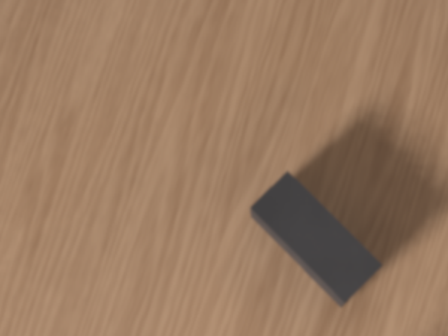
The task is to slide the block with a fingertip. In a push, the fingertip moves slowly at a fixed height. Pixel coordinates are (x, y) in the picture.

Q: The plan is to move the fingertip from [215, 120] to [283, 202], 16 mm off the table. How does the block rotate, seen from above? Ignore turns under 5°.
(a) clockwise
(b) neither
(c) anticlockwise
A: b
